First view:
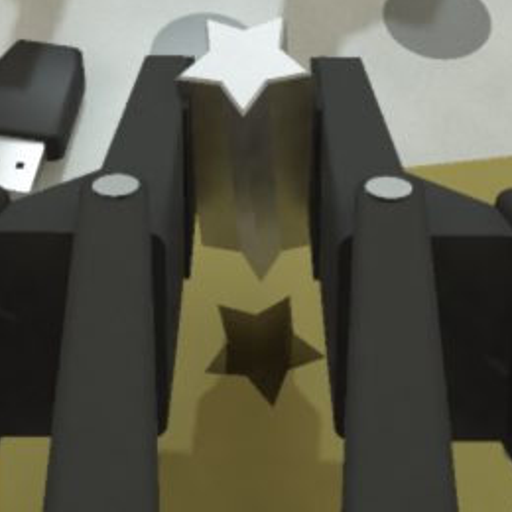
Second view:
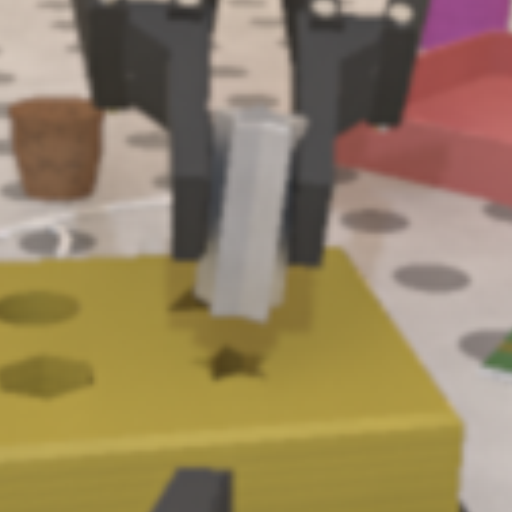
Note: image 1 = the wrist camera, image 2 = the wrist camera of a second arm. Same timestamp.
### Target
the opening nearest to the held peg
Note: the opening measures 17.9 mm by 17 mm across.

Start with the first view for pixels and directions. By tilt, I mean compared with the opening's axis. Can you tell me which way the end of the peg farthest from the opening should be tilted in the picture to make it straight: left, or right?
Right

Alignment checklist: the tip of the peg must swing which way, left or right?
left

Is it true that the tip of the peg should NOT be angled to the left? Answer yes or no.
no

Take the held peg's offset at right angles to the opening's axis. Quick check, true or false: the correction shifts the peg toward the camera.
True

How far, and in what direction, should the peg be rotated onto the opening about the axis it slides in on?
10 degrees counterclockwise

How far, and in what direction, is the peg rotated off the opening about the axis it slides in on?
10 degrees clockwise

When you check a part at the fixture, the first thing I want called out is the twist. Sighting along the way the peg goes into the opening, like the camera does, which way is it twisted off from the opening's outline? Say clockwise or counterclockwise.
clockwise

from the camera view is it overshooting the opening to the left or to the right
to the left
